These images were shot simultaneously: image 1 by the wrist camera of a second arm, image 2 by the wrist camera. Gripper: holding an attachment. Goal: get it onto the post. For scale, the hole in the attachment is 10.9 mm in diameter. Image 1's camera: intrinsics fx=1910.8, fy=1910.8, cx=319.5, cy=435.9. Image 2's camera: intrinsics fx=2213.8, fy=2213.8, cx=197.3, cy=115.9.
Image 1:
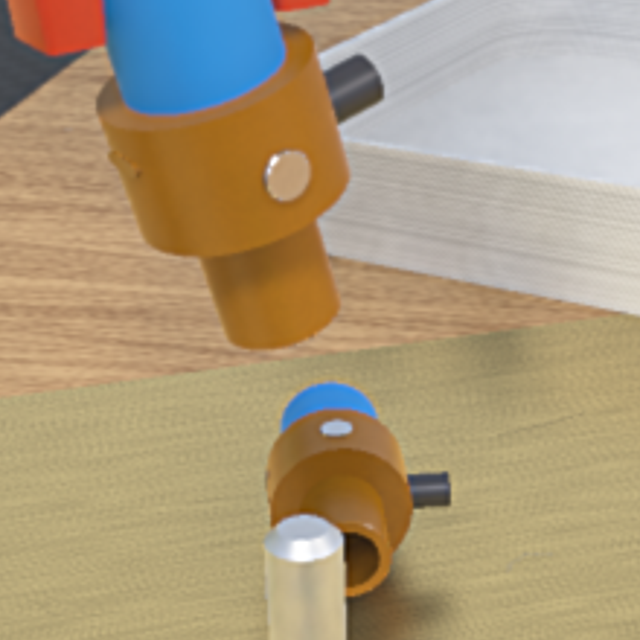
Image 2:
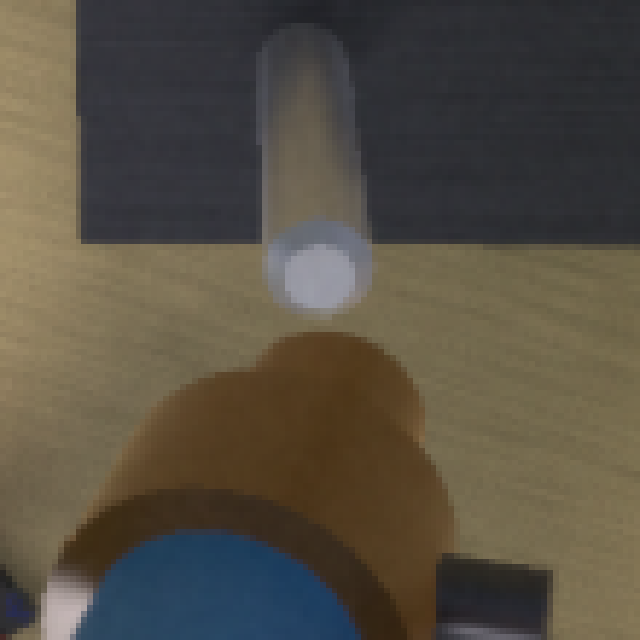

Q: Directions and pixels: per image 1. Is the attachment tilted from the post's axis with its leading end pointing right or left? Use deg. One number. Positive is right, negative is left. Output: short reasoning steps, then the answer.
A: Leading end at (282, 317)
30 mm back along its center line: (211, 96)
If it were straight, that would be at (270, 75)
The difference has a component of 59.8 px left
At about 8.83 px/mm, that's 59.8 / 8.83 = 6.8 mm
Its tail end leans asin(6.8 / 30) = 13° that way, so its leading end points right
Answer: 13
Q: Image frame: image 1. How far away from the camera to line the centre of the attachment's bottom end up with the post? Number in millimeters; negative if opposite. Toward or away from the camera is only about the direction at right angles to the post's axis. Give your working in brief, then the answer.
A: Image 1: leading end at (282, 317), post at (302, 528)
Image 2: leading end at (333, 412), post at (319, 277)
Let g be the gap along the axis, d the offset away from image 1's camera, and s the offset to the right in image 1
s ≈ -1.2 mm
In image 1 it looks 25.6 mm out along the axis: 0.87 g + 0.49 d = 25.6
In image 2 it looks 10.7 mm out along the axis: 0.46 g - 0.72 d + 0.52 s = 10.7
Solving: g = 28.2 mm, d = 2.3 mm
Answer: -2.3
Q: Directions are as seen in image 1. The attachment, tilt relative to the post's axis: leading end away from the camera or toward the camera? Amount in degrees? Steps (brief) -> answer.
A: If it were straight, the attachment would be seen about 67° from end-on
It's seen about 60° from end-on
Its tail end leans 67 - 60 = 7° toward the camera, so its leading end points away from the camera
Answer: away, 7°
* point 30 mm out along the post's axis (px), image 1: (292, 310)
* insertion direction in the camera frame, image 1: [0.04, 0.89, 0.45]
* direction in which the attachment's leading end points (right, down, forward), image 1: [0.26, 0.79, 0.55]
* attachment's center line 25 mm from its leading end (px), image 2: (254, 588)
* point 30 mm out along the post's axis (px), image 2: (333, 451)
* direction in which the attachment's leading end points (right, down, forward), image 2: [0.27, -0.37, 0.89]
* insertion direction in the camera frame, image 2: [0.01, -0.39, 0.92]
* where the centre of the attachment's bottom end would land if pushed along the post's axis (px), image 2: (320, 253)
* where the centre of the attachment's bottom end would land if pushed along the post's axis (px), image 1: (292, 520)
